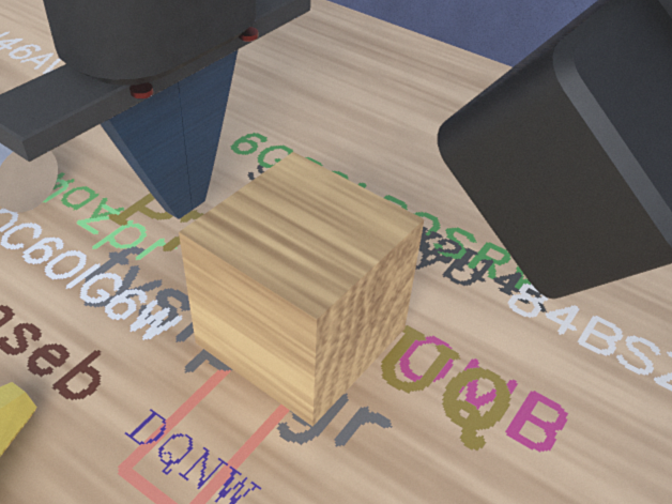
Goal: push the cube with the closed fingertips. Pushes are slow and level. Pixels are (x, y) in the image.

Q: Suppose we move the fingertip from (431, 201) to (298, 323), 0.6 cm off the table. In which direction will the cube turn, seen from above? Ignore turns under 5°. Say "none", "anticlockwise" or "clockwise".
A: none
